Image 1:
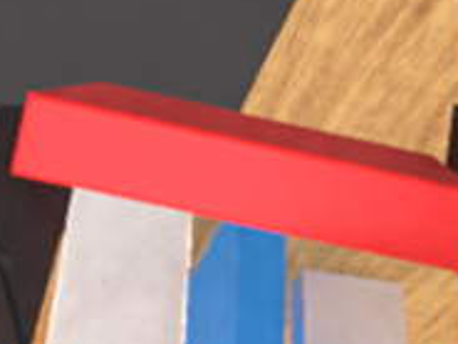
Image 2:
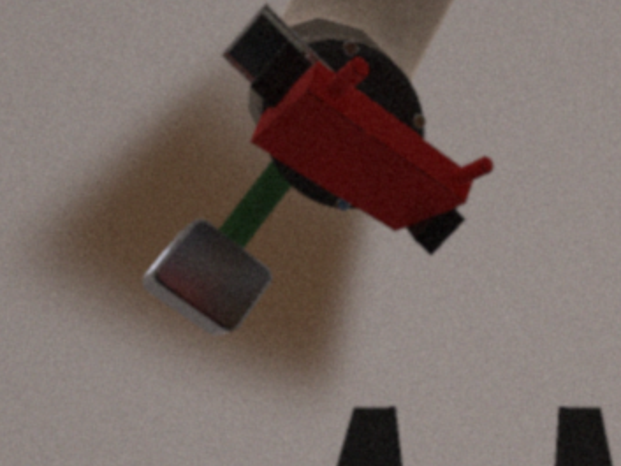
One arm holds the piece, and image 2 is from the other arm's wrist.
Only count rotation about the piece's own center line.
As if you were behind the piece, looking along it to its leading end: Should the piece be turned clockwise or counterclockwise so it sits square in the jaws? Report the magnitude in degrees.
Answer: 12 degrees counterclockwise
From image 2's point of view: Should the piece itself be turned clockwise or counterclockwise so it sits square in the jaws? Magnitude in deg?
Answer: 12 degrees clockwise
